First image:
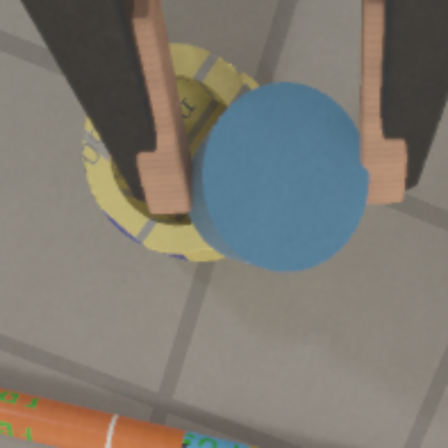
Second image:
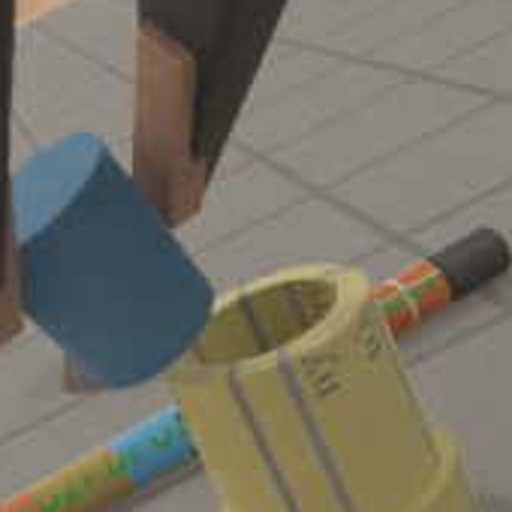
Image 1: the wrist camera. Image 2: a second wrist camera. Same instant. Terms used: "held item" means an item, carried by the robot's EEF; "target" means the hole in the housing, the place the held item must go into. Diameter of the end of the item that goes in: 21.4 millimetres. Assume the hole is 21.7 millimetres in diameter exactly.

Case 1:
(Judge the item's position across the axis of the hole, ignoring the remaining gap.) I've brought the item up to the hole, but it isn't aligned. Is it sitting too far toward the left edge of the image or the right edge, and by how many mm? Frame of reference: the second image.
The left edge, 13.5 mm

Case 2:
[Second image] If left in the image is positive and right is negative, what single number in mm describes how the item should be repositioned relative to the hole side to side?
-13.5 mm

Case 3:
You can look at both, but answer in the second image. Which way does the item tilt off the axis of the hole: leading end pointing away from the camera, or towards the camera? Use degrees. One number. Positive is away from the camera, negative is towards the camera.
9

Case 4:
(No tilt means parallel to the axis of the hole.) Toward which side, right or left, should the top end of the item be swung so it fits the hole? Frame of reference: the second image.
right

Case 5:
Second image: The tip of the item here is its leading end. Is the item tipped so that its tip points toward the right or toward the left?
Its tip points toward the right.
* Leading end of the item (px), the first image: (248, 193)
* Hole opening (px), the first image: (175, 152)
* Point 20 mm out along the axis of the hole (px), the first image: (153, 142)
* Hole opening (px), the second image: (260, 320)
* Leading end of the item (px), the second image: (153, 331)
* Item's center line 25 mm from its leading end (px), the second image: (34, 201)
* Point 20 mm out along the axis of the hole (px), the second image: (200, 189)
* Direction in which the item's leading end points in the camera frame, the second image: [0.63, 0.66, 0.41]
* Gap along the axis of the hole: 4.8 mm
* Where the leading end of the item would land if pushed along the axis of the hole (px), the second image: (167, 361)
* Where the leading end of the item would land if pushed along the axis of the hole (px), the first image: (250, 194)

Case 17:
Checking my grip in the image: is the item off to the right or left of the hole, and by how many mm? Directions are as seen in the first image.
Right, 12.1 mm

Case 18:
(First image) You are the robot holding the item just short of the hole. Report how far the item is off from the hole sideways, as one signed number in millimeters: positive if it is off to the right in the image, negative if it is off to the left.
+12.1 mm

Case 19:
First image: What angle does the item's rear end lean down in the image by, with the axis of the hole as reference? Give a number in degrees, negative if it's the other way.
-2

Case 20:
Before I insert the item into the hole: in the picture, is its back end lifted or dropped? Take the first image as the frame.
Lifted
